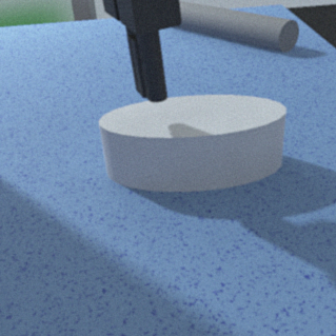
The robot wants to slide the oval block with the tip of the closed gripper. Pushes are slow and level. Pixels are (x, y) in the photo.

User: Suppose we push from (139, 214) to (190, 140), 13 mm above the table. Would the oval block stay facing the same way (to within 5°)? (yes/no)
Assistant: no
